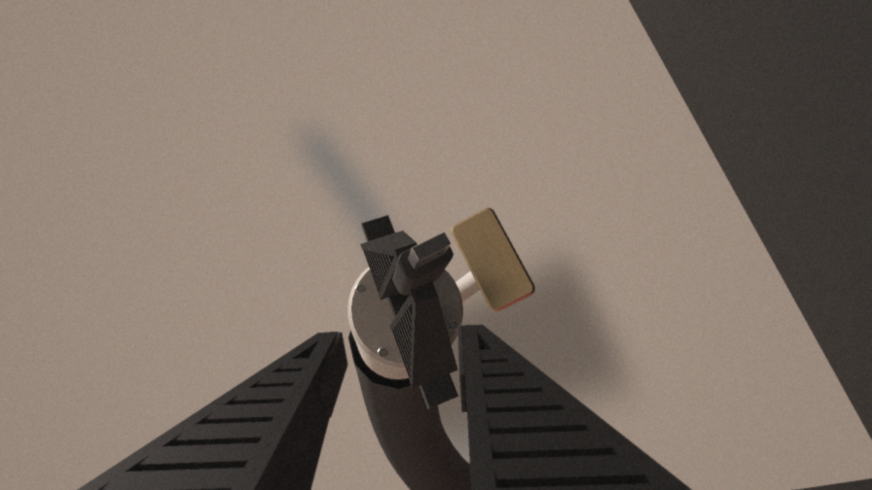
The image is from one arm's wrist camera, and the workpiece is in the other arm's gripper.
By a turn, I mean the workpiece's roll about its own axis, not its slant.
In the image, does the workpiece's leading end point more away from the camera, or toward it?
toward
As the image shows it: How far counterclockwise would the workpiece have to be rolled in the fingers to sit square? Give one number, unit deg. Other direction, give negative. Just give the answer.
-8
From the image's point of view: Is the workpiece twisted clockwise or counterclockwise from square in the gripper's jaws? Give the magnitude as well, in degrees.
counterclockwise, 8 deg
